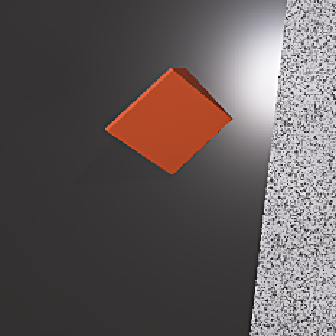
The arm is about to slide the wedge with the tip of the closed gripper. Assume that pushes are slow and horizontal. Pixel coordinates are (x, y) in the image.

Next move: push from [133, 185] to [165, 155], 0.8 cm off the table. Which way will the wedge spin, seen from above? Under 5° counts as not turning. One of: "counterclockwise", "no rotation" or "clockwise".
counterclockwise
